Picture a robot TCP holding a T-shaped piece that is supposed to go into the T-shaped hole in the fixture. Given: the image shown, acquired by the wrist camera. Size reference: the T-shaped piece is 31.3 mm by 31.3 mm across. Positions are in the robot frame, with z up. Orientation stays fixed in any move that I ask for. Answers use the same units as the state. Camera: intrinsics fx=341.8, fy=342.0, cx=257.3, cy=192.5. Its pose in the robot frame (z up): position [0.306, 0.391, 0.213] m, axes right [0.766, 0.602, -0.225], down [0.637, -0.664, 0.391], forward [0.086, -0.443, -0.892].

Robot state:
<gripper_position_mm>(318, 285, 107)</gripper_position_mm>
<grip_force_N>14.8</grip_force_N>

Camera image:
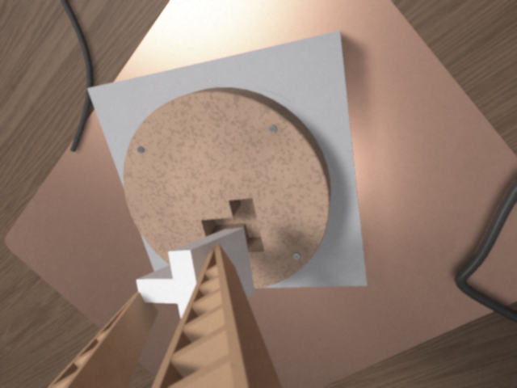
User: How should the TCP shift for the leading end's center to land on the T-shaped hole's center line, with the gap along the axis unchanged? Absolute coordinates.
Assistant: (314, 280, 107)
